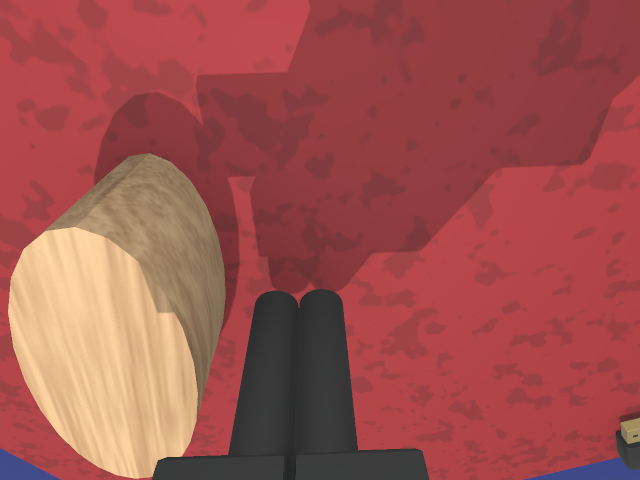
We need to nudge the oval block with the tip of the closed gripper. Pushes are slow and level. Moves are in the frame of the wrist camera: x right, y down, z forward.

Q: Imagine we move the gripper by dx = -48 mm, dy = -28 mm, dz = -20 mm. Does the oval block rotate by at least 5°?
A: Yes.

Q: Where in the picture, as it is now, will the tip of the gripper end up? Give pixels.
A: [98, 219]

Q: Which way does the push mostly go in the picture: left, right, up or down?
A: left
